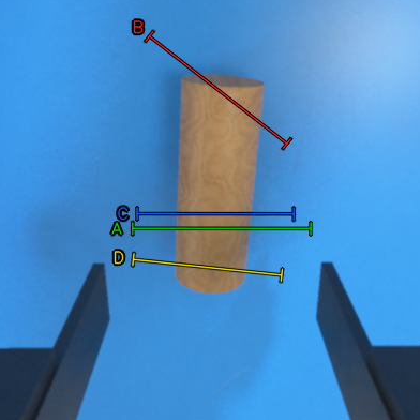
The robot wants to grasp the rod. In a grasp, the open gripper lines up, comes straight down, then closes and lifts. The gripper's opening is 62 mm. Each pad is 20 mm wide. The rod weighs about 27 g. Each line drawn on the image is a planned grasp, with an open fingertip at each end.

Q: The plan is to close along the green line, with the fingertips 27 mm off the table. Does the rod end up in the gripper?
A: No.
